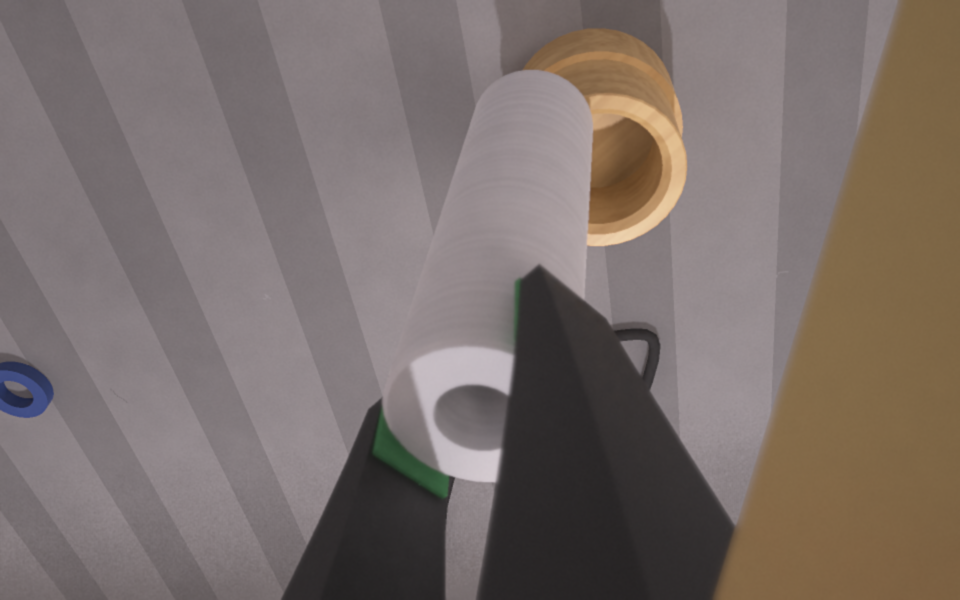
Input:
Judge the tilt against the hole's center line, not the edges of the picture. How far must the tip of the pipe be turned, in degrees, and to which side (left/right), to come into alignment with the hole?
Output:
4 degrees, left
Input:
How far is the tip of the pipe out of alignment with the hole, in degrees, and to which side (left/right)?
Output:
4 degrees, right
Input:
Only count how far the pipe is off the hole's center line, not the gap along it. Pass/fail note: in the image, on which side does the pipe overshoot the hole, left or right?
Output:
Left
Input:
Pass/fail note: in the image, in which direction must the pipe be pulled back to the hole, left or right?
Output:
Right
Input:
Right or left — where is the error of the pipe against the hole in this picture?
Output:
Left
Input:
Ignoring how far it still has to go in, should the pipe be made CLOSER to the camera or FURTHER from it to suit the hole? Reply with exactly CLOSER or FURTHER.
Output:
FURTHER
